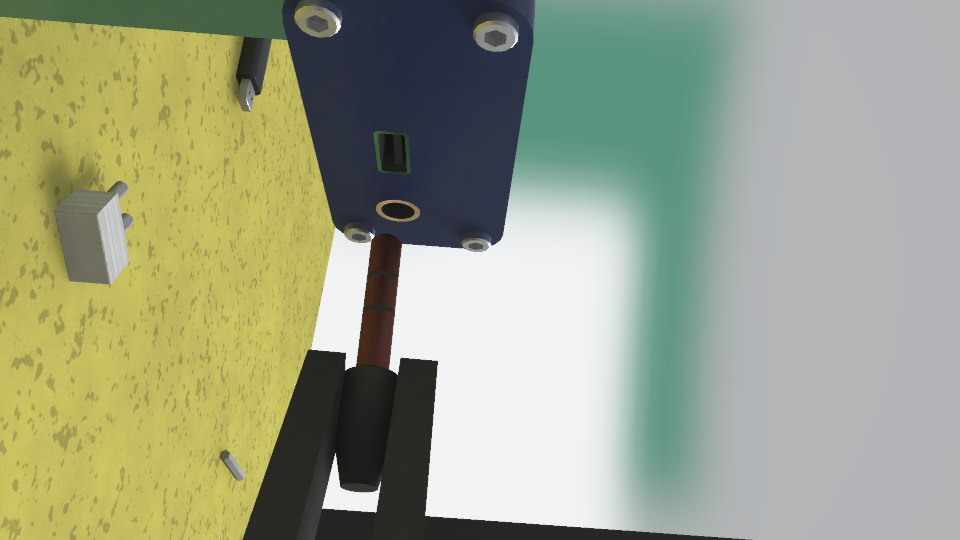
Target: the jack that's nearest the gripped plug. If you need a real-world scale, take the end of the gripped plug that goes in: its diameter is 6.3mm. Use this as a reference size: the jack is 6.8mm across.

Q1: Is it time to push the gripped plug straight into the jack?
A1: No. Tilt the gripped plug's rear end 4° further from the camera, pivoting on its tip. Shift the gripped plug 1.5 mm to the right and 6.6 mm nearer to the camera. Then slide it straight in.
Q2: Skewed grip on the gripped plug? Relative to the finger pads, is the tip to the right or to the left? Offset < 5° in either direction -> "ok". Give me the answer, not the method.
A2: ok
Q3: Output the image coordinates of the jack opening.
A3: [398, 210]
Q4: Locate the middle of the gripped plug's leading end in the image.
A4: [387, 239]
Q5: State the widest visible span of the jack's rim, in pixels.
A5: 34 px
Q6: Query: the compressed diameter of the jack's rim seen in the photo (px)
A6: 16 px
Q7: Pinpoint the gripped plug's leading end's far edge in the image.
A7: [386, 244]
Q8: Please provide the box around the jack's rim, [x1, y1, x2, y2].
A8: [381, 202, 414, 218]
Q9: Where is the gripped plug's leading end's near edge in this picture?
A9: [387, 233]
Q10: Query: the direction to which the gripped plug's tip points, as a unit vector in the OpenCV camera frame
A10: [0.04, -0.88, 0.47]
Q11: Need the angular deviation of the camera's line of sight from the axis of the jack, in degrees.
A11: 62°
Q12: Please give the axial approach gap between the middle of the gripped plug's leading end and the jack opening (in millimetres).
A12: 3.4 mm
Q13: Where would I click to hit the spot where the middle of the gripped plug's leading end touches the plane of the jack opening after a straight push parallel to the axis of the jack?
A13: [388, 224]
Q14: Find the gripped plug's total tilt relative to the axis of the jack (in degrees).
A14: 4°
